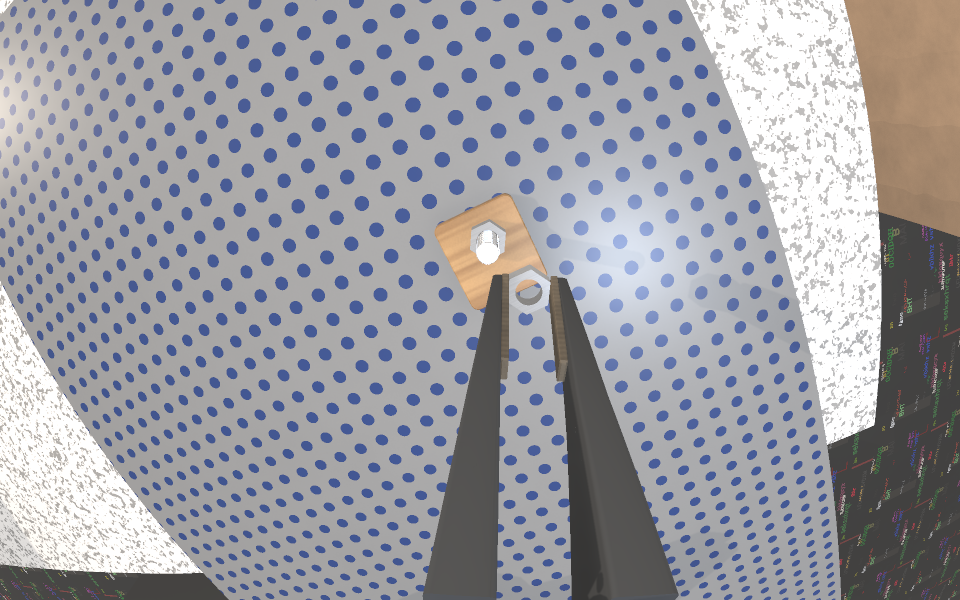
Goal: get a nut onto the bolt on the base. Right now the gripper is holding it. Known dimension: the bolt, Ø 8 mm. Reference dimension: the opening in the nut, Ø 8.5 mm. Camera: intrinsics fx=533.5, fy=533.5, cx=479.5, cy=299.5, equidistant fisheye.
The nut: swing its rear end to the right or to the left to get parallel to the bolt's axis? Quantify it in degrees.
Right, 1°
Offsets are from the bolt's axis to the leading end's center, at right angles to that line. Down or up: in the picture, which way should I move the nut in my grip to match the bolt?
up
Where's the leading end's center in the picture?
(527, 286)
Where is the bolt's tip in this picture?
(487, 253)
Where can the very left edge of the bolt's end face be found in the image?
(476, 253)
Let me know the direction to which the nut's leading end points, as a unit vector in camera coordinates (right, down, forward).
[0.04, -0.31, 0.95]
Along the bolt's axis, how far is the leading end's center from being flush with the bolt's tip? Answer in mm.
Hard to tell when looking along the axis: about 0 to 18 mm. A look from the side would help.
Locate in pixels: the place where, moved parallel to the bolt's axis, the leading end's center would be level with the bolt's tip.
(525, 278)
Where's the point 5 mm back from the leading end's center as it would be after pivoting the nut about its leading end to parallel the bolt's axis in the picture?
(528, 290)
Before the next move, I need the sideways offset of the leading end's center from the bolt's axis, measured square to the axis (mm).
16 mm
